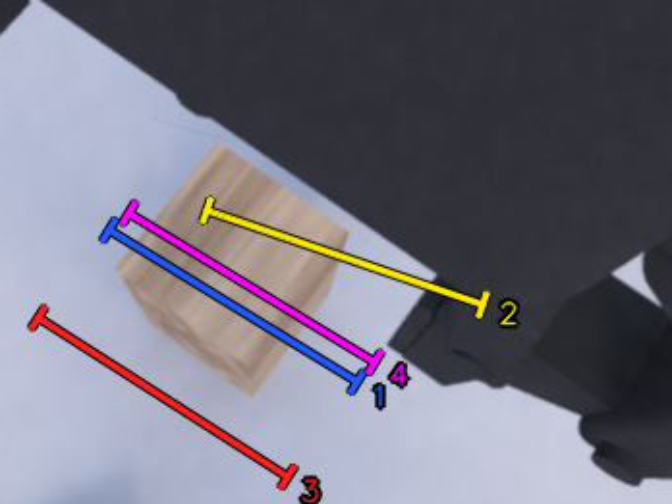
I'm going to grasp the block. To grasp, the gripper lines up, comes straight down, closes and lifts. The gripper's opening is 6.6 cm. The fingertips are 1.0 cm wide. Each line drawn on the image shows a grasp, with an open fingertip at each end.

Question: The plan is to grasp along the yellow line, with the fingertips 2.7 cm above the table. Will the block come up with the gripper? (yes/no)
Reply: no
